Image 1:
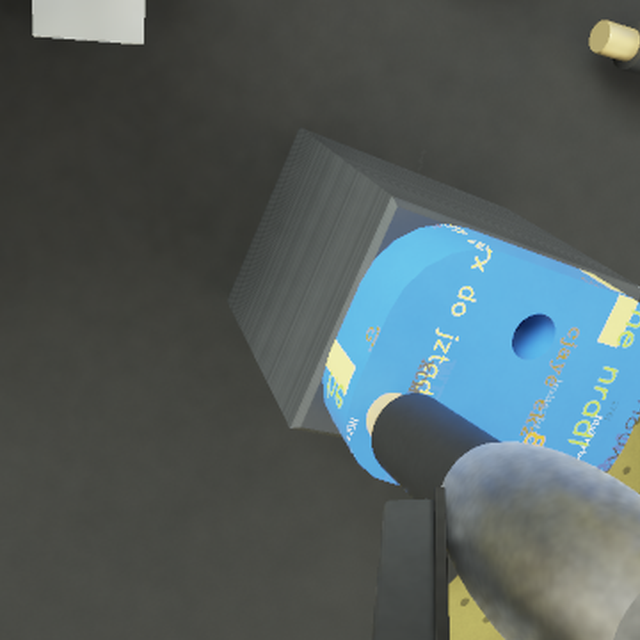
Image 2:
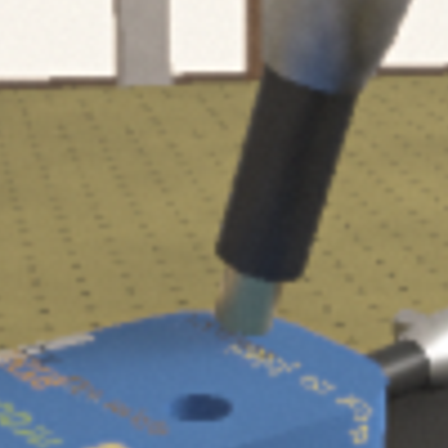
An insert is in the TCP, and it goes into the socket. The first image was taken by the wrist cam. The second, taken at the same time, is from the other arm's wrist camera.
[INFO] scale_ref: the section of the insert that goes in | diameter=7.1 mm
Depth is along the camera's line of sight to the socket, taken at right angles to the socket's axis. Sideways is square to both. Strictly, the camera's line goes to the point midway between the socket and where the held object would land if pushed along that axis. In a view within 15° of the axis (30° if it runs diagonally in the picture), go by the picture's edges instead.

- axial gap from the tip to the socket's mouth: 1.0 mm
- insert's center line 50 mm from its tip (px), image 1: [602, 590]
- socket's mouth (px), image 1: [533, 337]
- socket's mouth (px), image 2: [198, 408]
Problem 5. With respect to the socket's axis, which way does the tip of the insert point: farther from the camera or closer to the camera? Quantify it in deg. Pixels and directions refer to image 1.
farther, 13°
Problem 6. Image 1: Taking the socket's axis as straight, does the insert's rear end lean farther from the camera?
no
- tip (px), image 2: [241, 321]
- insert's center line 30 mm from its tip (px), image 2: [313, 74]
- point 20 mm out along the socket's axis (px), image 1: [618, 406]
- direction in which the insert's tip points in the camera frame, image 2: [-0.26, 0.80, 0.53]
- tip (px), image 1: [390, 418]
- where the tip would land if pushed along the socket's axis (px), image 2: [241, 330]
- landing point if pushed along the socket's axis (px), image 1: [387, 414]
